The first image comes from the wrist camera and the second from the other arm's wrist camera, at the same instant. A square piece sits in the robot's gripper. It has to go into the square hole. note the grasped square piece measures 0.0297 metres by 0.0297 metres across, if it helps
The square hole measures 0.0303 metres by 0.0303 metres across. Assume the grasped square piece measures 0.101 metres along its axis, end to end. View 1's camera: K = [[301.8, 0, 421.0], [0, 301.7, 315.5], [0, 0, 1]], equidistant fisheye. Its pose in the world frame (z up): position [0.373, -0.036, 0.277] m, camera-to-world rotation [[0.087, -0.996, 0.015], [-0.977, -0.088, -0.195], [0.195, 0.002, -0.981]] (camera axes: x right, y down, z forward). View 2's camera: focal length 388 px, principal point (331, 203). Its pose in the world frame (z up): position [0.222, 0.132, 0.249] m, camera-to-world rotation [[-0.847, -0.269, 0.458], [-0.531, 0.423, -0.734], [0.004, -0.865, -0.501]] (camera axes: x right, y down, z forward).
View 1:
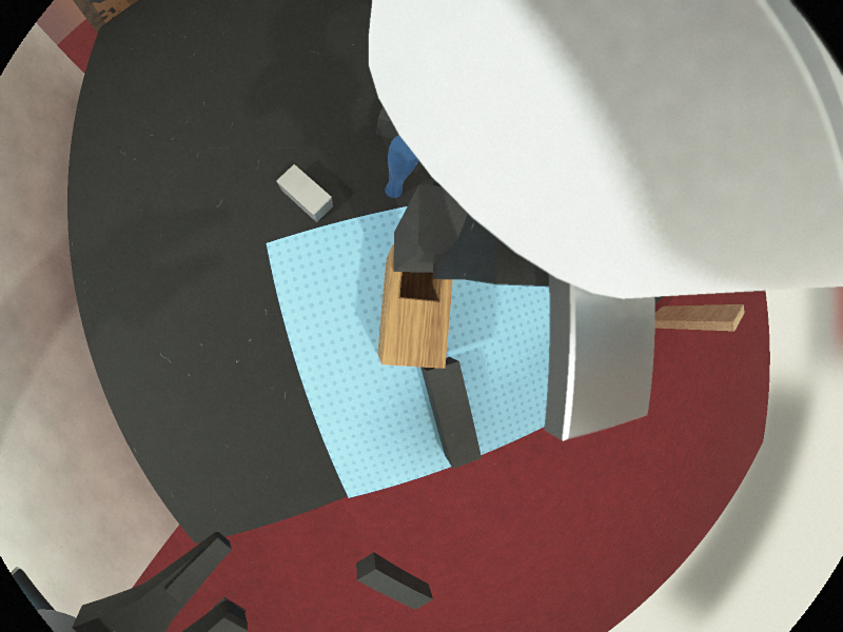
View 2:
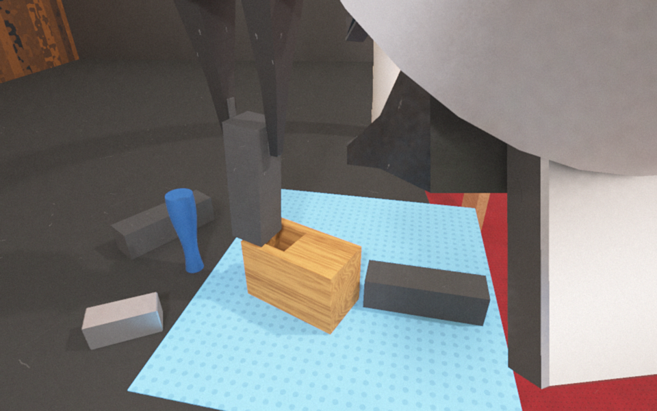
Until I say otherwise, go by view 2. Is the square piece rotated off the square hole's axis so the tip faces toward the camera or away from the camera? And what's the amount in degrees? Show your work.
If it were straight, the square piece would be seen about 56° from end-on
It's seen about 54° from end-on
Its back end leans 56 - 54 = 2° toward the camera, so its tip points away from the camera
So: Away, 2 degrees
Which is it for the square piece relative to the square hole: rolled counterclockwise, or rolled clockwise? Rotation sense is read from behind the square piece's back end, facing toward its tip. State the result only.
Counterclockwise
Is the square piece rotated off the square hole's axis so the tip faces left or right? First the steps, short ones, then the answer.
Tip at (257, 232)
50 mm back along its center line: (255, 181)
If it were straight, that would be at (251, 180)
The difference has a component of 3.2 px right
At about 1.28 px/mm, that's 3.2 / 1.28 = 2.5 mm
Its back end leans asin(2.5 / 50) = 3° that way, so its tip points left
So: Left
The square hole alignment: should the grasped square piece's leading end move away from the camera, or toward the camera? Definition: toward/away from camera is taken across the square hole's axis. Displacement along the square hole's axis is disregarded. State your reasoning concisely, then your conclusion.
View 2: tip at (257, 232), square hole at (280, 235)
View 1: tip at (413, 252), square hole at (421, 278)
Let g be the gap along the axis, d the offset away from view 2's camera, and s the offset to the right in view 2
s ≈ -19.5 mm
In view 2 it looks 4.6 mm out along the axis: 0.82 g + 0.57 d + 0.02 s = 4.6
In view 1 it looks 5.0 mm out along the axis: 0.23 g + 0.97 d + 0.1 s = 5.0
Solving: g = 1.3 mm, d = 6.9 mm
So: Toward
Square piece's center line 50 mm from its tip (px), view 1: (428, 240)
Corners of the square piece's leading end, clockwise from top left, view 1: (394, 232), (433, 233), (433, 272), (393, 271)
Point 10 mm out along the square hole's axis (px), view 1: (424, 277)
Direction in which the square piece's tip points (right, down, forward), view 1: [-0.19, -0.07, 0.98]
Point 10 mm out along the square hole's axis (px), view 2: (280, 226)
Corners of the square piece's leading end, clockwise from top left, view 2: (232, 235), (253, 219), (281, 229), (261, 247)
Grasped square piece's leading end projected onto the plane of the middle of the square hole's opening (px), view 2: (257, 233)
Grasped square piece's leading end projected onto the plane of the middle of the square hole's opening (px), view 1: (413, 252)
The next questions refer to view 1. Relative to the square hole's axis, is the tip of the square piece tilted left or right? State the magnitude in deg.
0 degrees
